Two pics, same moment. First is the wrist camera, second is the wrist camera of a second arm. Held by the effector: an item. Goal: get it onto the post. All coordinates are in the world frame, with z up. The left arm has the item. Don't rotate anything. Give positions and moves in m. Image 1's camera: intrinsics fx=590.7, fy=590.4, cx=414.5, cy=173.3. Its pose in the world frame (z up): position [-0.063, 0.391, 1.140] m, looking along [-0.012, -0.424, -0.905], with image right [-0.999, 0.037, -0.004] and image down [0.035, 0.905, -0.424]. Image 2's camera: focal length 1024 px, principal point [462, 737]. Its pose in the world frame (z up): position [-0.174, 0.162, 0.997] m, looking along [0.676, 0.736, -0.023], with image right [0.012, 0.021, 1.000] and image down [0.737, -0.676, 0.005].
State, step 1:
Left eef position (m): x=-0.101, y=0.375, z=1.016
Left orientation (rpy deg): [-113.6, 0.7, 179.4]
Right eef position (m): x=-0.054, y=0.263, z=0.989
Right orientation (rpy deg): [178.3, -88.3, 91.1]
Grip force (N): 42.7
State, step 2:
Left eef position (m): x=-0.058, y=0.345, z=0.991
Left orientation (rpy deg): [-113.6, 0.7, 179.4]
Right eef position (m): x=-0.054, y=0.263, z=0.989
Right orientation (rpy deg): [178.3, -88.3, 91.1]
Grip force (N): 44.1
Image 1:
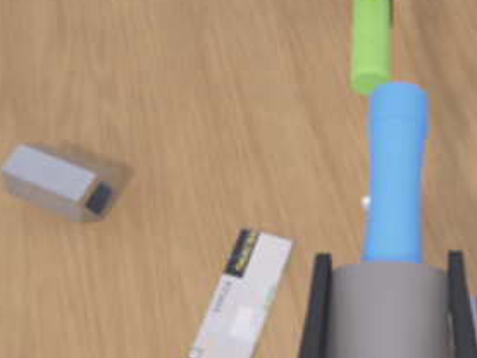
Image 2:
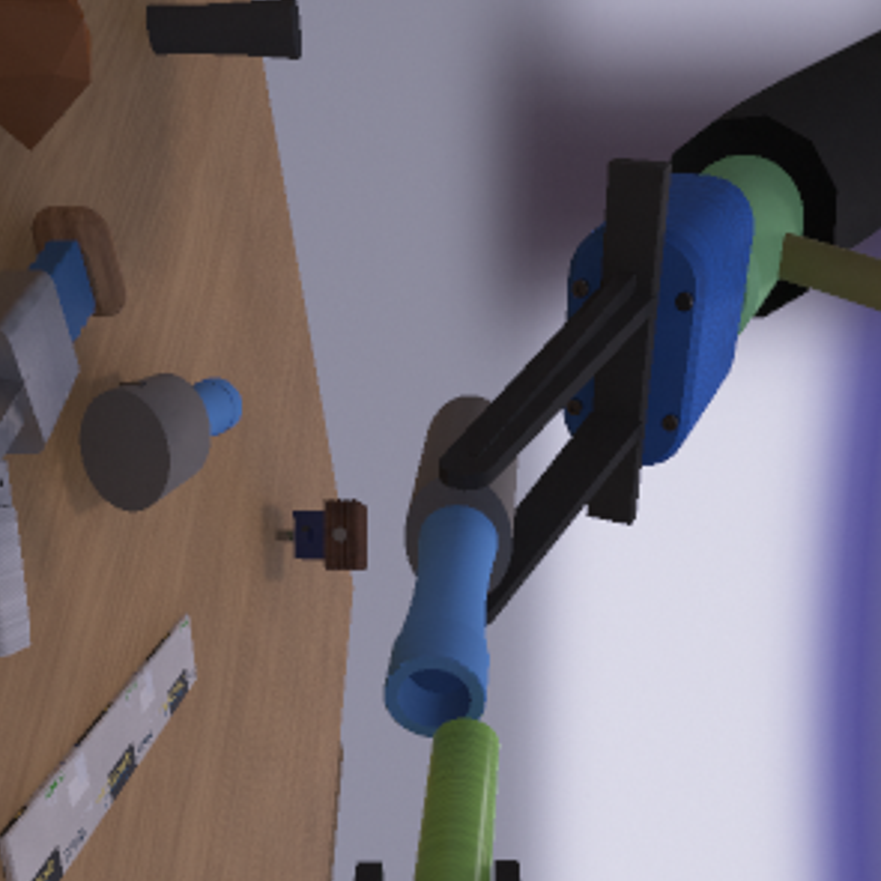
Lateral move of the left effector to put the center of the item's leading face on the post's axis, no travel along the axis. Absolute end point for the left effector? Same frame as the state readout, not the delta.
x=-0.050, y=0.345, z=0.996
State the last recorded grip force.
44.1 N
